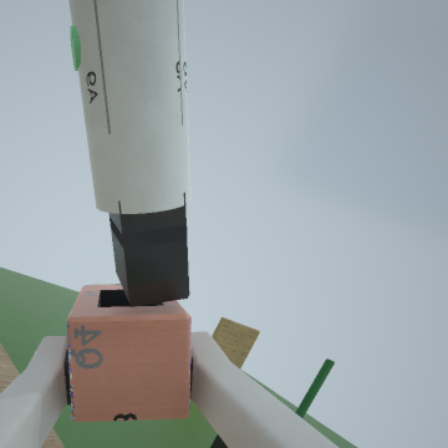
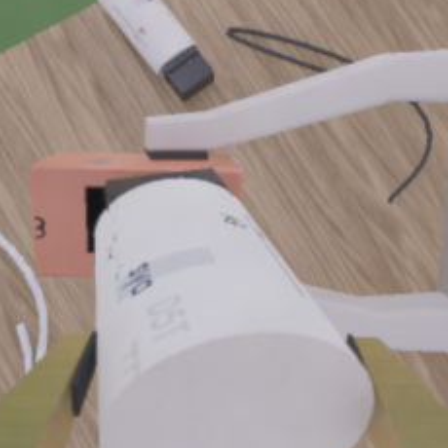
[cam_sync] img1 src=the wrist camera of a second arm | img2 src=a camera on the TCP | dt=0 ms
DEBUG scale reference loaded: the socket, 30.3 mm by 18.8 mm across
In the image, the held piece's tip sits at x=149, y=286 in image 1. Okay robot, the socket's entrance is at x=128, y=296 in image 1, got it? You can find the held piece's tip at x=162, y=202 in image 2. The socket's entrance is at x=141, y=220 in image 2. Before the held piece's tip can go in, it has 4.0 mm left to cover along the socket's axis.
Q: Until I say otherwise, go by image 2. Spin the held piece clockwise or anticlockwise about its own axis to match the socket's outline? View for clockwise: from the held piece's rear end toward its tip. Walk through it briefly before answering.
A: Across its tip, its midline runs from x=111, y=208 to x=211, y=196
Matched to the socket, that would run from x=111, y=203 to x=211, y=201
So it's rolled about 6° anticlockwise
So: Clockwise

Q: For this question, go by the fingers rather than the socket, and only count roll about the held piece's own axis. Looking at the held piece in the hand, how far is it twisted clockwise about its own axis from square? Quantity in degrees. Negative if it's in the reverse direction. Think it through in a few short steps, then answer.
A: Across its tip, its midline runs from x=111, y=208 to x=211, y=196
Square in the fingers, that would run from x=111, y=204 to x=211, y=200
So it's rolled about 5° anticlockwise
So: -5

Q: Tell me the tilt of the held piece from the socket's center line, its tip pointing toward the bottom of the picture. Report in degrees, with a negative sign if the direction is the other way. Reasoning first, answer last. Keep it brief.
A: Tip at x=162, y=202
50 mm back along its center line: x=188, y=275
If it were straight, that would be at x=137, y=253
The difference has a component of 23.9 px toward the bottom of the picture
At about 4.99 px/mm, that's 23.9 / 4.99 = 4.8 mm
Its rear end leans asin(4.8 / 50) = 6° that way, so its tip points toward the top of the picture
So: -6

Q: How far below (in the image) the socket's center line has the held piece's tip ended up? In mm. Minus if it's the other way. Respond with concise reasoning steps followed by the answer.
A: Tip at x=162, y=202, socket at x=141, y=220
Gap along the axis ≈ 4.0 mm
Pushed straight in, it lands at x=163, y=199
Its miss has a component of 21.3 px toward the top of the picture
Scale that way ≈ 3.61 px/mm
Offset = 21.3 / 3.61 = 5.9 mm
So: -5.9

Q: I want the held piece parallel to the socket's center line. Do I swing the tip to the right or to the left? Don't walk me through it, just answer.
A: Right

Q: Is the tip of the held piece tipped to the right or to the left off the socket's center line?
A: Left
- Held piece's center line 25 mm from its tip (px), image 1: x=142, y=201
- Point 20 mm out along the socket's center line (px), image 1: x=127, y=232
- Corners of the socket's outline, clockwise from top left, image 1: x=100, y=290, x=153, y=288, x=164, y=305, x=97, y=307
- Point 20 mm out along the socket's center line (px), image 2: x=131, y=239
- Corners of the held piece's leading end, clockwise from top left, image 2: x=107, y=179, x=209, y=168, x=213, y=223, x=115, y=236
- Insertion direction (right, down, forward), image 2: [-0.01, -0.27, 0.96]
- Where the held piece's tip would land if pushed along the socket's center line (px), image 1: x=149, y=299
